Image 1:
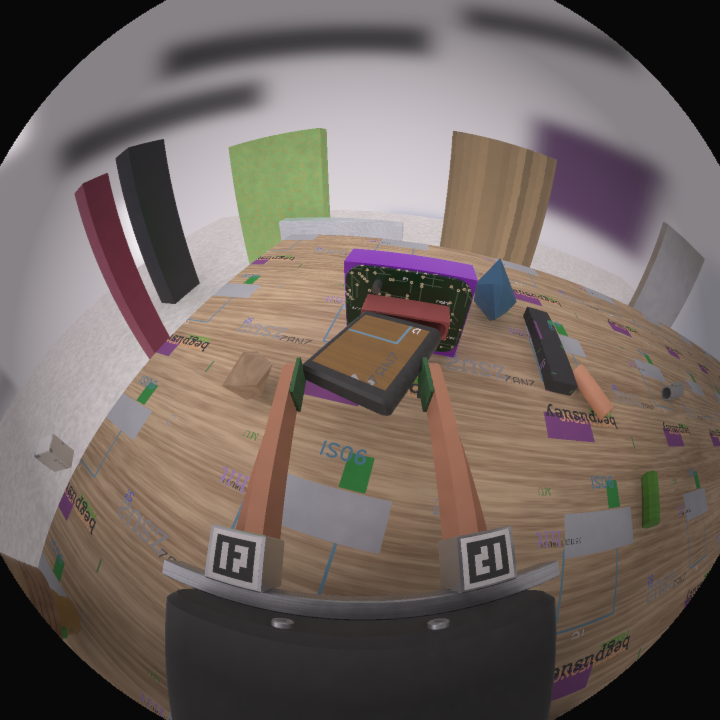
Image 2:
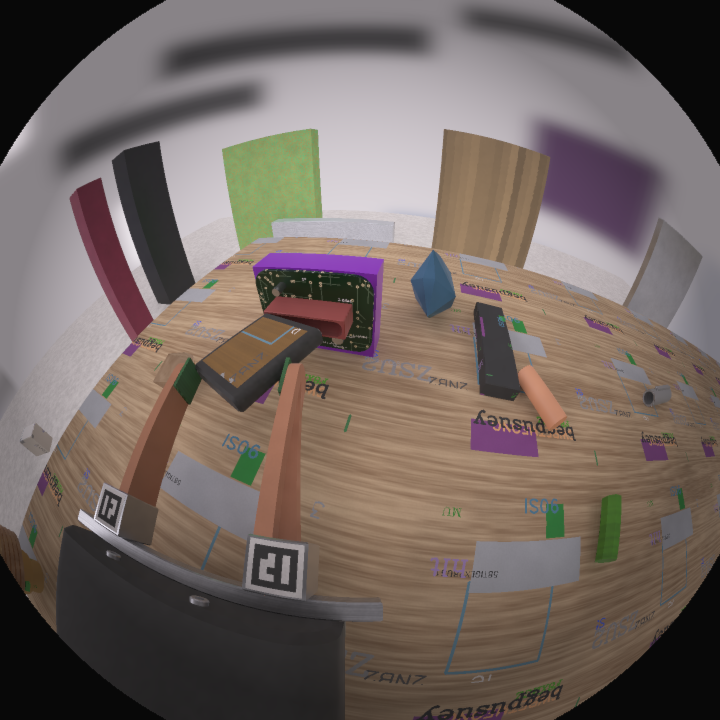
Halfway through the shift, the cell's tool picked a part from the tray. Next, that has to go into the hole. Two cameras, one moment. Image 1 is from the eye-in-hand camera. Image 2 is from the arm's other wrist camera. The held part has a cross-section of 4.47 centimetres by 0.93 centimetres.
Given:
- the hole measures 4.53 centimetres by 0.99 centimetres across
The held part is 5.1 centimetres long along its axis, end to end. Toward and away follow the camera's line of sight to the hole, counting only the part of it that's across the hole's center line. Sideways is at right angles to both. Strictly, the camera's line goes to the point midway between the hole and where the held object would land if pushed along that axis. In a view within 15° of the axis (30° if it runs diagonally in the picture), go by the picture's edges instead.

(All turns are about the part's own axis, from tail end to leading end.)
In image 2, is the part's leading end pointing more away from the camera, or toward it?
away

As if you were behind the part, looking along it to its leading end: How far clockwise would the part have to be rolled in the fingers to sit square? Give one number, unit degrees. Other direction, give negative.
8

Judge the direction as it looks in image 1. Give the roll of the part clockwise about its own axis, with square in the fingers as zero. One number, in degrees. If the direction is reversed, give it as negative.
-8

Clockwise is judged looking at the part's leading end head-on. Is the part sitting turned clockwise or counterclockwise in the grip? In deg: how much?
clockwise, 8°

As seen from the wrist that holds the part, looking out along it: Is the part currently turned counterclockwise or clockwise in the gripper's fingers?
counterclockwise
